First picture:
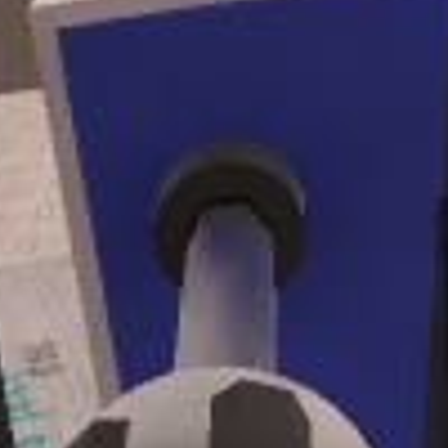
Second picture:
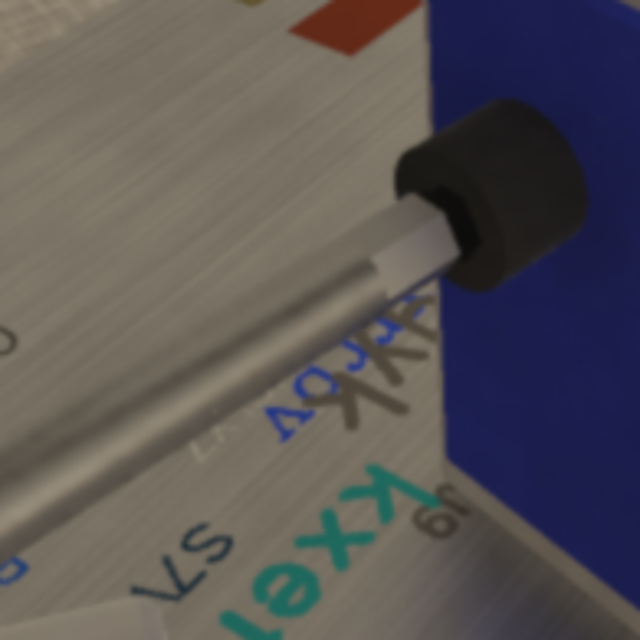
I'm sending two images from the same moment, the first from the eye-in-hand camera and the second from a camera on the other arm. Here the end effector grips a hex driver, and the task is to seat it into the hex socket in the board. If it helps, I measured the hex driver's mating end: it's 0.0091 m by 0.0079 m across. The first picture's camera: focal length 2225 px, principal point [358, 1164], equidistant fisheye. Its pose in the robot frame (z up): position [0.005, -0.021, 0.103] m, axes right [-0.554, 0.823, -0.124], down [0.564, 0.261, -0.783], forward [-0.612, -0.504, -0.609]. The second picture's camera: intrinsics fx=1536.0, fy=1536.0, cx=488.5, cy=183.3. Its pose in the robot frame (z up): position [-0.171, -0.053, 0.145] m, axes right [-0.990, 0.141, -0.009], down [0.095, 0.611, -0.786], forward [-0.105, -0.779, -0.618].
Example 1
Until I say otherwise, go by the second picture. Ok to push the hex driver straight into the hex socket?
Yes. It's lined up and straight, so push it straight in.
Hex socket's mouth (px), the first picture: [229, 235]
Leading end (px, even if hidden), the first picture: [230, 239]
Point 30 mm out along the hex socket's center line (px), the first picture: [226, 306]
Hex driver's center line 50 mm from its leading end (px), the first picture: [225, 374]
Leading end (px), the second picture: [432, 230]
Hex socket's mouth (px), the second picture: [448, 220]
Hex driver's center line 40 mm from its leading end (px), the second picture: [94, 442]
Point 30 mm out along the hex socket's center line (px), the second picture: [208, 369]
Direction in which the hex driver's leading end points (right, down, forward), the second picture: [0.71, -0.44, 0.54]
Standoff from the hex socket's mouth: 2.3 mm
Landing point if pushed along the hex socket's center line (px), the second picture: [448, 220]
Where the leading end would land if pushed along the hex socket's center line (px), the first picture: [230, 234]
